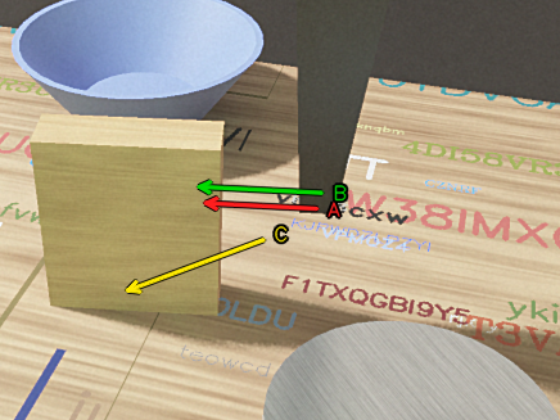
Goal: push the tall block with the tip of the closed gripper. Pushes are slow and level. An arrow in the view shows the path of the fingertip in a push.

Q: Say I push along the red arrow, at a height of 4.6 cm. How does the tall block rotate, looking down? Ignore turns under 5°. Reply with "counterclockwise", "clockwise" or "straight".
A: straight
